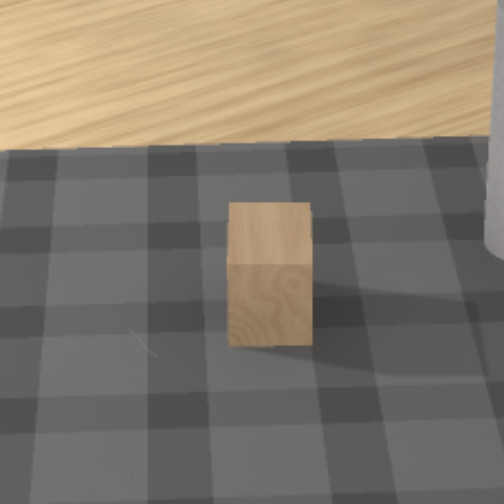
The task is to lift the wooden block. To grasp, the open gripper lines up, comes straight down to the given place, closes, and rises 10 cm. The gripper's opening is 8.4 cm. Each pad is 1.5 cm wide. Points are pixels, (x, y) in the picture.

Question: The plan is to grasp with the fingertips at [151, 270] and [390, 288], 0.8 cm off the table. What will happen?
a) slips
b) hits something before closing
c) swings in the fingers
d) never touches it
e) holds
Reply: e
